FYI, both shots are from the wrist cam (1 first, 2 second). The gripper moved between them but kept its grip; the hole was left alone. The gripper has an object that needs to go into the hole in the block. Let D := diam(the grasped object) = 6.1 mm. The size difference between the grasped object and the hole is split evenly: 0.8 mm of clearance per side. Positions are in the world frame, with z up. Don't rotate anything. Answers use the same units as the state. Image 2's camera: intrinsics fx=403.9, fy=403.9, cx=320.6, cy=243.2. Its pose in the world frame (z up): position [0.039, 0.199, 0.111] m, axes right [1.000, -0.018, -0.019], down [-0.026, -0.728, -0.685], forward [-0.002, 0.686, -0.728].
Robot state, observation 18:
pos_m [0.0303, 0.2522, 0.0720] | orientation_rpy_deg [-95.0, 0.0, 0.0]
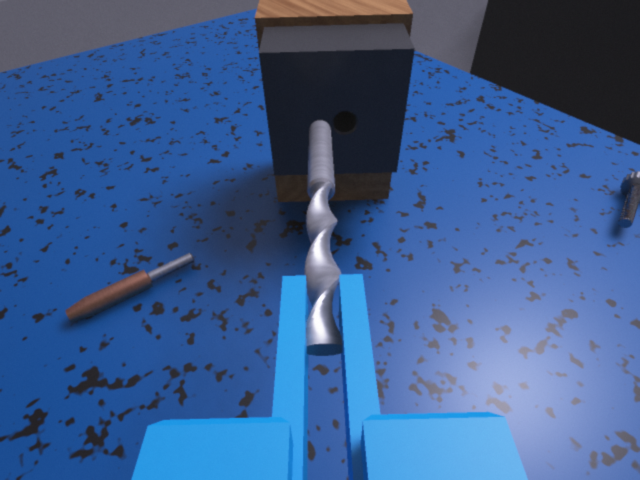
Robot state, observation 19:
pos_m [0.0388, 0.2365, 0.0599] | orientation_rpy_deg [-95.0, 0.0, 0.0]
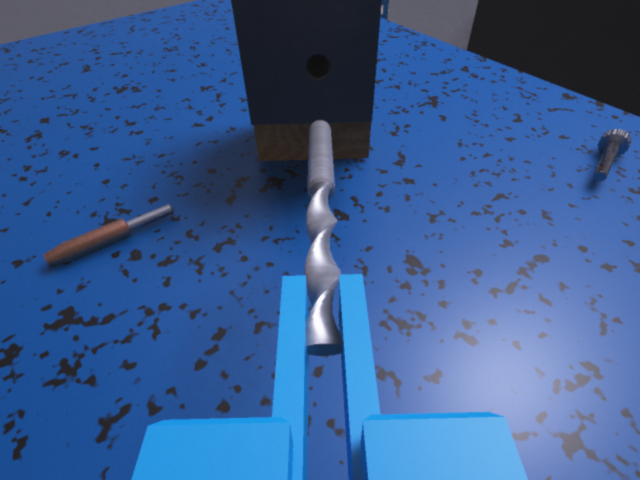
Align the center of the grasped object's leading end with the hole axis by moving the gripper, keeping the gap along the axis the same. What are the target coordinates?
[0.0388, 0.2365, 0.0626]
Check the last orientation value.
[-95.0, 0.0, 0.0]
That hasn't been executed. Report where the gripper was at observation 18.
[0.0303, 0.2522, 0.0720]
